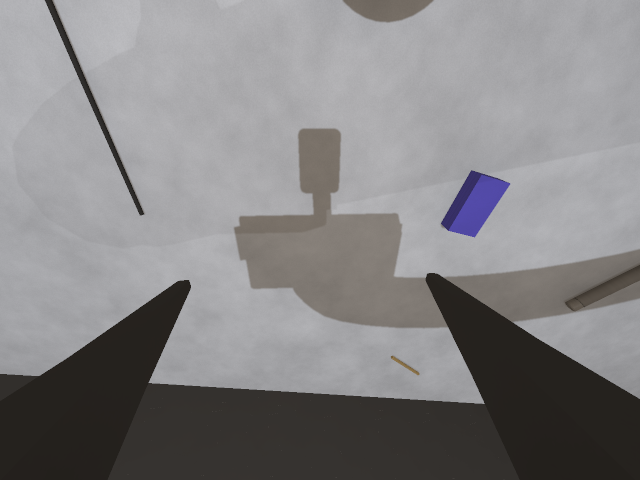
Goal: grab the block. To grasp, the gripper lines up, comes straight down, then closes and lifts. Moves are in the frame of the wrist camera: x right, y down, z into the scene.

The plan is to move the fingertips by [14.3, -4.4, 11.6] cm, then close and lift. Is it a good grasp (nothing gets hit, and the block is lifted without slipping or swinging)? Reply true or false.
false

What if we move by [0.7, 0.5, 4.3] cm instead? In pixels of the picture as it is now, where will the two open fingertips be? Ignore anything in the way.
[242, 279] and [407, 274]

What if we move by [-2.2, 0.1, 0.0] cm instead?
[135, 284] and [373, 278]

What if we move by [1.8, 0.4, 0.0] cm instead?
[236, 293] and [470, 286]

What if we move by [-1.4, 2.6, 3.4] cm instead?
[196, 320] and [373, 313]
